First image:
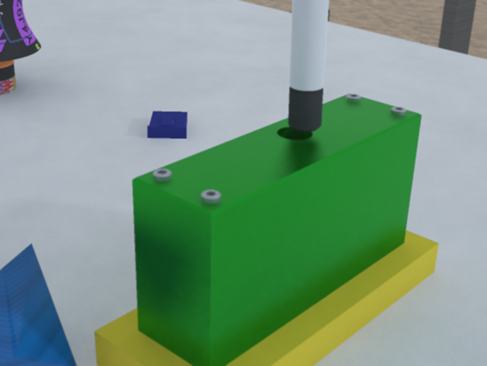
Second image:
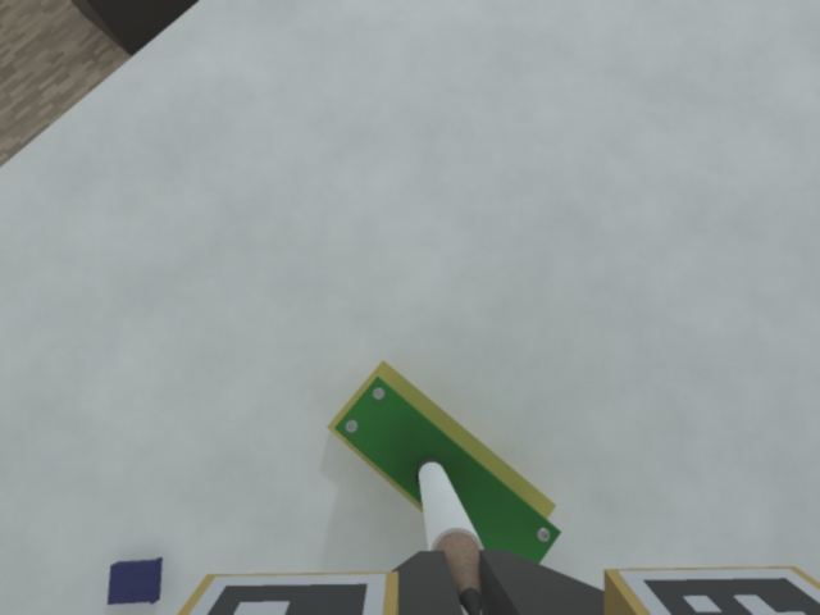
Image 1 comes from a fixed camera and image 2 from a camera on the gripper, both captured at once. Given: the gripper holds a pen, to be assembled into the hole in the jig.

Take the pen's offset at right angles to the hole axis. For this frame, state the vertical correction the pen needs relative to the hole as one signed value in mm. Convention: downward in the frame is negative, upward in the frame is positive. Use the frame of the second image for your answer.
-2.7 mm

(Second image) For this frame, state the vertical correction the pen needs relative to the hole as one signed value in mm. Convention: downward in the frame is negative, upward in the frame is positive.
-2.7 mm
